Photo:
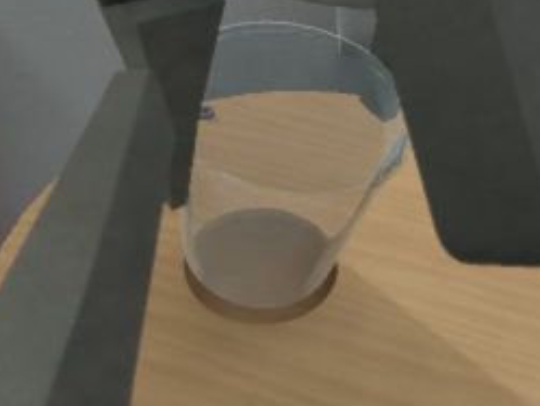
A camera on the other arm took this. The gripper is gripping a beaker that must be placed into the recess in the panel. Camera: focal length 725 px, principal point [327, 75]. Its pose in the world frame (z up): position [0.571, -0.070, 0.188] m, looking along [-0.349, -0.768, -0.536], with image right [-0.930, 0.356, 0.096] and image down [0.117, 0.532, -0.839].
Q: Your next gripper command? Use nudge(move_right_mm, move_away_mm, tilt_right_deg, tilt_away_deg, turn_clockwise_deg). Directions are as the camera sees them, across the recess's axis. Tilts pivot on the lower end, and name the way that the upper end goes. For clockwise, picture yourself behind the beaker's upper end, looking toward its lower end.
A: nudge(1.0, 2.2, -6, 7, 0)
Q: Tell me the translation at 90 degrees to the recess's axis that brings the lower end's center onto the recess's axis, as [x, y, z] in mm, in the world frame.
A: [-1.6, -1.8, 0.0]
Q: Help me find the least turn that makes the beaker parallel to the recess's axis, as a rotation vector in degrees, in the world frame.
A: [8, 3, 0]
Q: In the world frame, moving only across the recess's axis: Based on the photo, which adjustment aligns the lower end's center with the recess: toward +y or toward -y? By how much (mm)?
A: -y, 1.8 mm
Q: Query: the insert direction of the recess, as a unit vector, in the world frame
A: [0.00, 0.00, -1.00]
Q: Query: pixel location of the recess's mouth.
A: [261, 261]
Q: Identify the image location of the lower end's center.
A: [259, 241]
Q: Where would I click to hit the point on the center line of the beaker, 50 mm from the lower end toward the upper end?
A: [290, 107]
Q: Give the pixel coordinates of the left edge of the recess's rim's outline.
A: [184, 257]
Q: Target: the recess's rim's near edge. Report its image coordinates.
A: [257, 324]
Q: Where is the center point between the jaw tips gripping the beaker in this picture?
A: [282, 147]
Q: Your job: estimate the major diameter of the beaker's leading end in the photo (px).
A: 150 px
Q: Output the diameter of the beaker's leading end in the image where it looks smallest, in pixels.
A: 122 px
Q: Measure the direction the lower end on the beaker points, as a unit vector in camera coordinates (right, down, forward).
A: [-0.20, 0.76, 0.62]
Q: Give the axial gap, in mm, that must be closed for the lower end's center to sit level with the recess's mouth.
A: 9.9 mm
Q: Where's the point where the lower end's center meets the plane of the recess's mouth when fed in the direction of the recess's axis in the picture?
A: [257, 267]
